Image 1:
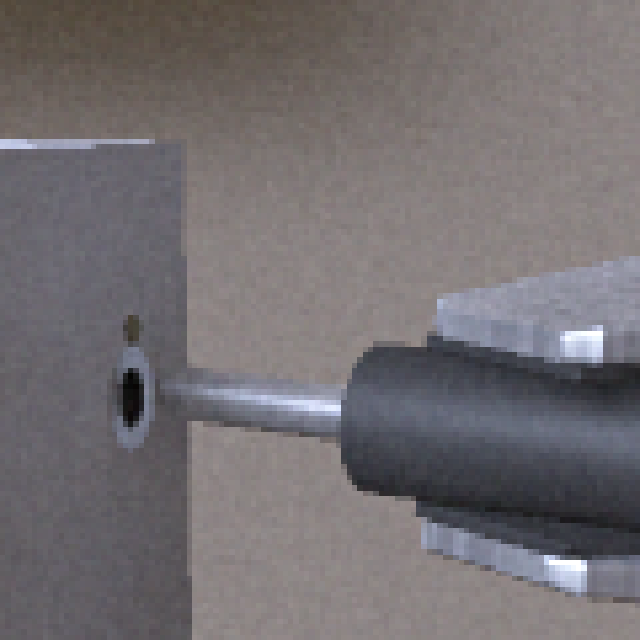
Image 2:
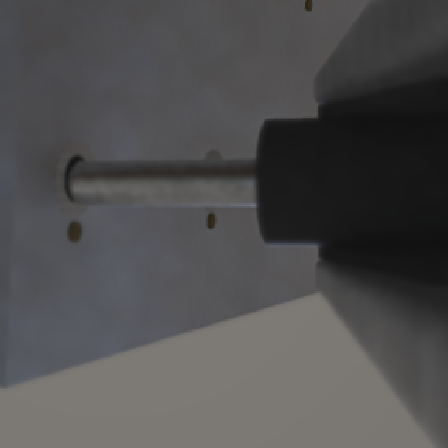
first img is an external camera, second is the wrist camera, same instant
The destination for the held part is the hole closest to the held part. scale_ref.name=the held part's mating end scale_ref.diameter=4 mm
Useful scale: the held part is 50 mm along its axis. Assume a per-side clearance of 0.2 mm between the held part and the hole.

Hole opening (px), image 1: (131,398)
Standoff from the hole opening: 1.6 mm
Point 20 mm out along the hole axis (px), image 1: (383,408)

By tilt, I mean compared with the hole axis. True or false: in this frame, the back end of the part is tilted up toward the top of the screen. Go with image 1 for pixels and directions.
False

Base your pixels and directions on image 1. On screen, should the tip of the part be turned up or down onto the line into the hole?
down
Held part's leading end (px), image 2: (74,183)
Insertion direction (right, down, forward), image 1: [-0.93, -0.10, 0.34]
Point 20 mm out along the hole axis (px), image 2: (276,191)
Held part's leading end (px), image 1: (166,390)

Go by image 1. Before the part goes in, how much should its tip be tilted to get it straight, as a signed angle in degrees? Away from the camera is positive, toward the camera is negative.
-8°
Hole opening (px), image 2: (75,178)
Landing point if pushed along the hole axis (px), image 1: (147,389)
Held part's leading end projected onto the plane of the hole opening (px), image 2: (59,182)
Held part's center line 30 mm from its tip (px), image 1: (524,438)
